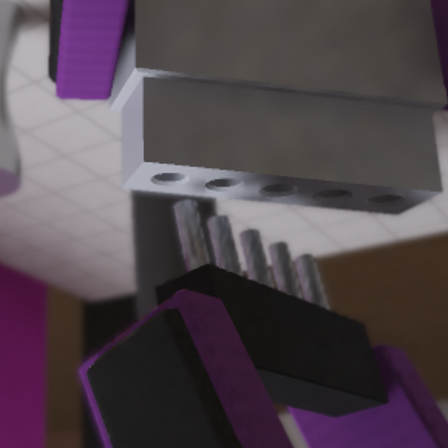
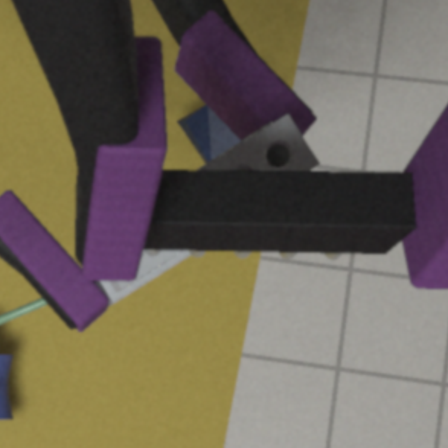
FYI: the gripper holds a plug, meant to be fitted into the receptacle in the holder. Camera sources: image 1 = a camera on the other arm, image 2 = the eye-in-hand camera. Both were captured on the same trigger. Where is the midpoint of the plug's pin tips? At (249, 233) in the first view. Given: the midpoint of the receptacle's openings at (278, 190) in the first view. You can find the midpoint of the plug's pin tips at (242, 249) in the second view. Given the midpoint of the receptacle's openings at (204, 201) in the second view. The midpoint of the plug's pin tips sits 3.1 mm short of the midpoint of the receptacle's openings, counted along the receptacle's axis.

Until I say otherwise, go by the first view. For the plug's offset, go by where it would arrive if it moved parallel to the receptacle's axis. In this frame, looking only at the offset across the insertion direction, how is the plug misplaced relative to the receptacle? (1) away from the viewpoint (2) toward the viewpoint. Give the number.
1
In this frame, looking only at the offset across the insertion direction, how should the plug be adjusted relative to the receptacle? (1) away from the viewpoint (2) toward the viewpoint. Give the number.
2
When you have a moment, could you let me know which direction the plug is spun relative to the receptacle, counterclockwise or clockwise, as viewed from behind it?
Clockwise
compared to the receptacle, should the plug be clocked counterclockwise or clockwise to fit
counterclockwise
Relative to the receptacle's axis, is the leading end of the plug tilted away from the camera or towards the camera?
away
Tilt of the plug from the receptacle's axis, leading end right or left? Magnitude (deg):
10 degrees left
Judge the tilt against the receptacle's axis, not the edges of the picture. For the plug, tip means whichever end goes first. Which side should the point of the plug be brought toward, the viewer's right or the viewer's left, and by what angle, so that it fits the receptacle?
The viewer's right, 10°
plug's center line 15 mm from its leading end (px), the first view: (272, 326)
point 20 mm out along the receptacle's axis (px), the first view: (288, 331)
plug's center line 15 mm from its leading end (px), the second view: (261, 220)
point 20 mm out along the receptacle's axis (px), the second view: (227, 181)
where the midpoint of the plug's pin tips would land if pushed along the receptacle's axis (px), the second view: (238, 251)
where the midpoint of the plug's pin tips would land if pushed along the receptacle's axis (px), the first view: (247, 213)
